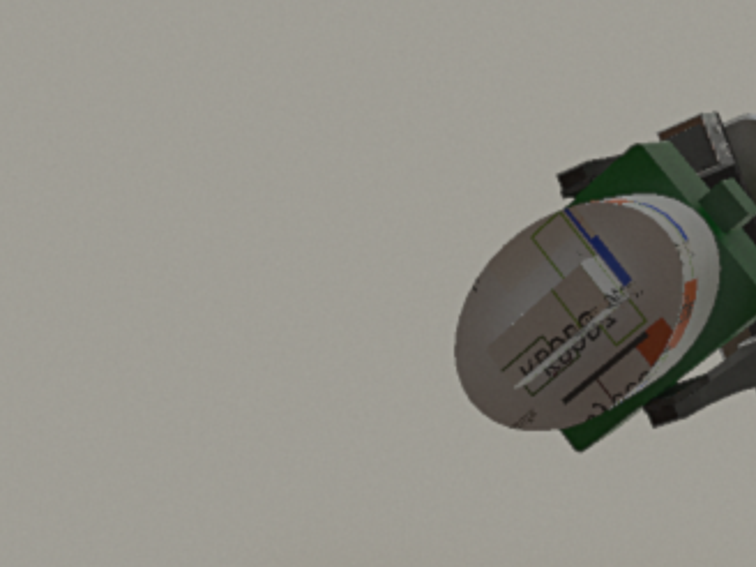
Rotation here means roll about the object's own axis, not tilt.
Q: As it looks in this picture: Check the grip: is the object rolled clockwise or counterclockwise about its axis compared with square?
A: Counterclockwise

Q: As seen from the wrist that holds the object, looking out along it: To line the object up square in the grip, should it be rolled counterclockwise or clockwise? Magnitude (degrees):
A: Counterclockwise, 18 degrees
